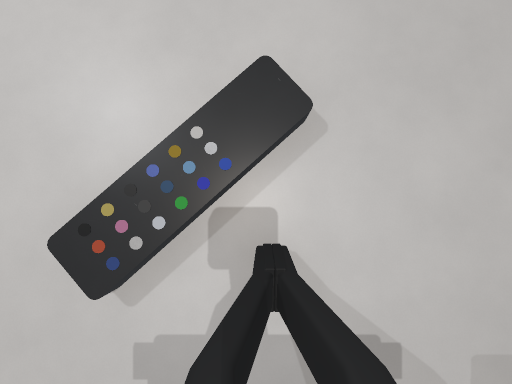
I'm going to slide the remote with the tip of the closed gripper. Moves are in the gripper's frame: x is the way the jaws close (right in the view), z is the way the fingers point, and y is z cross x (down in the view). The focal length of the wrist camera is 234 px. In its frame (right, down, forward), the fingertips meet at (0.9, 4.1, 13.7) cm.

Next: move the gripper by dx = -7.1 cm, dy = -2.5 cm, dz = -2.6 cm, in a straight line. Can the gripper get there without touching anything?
Yes
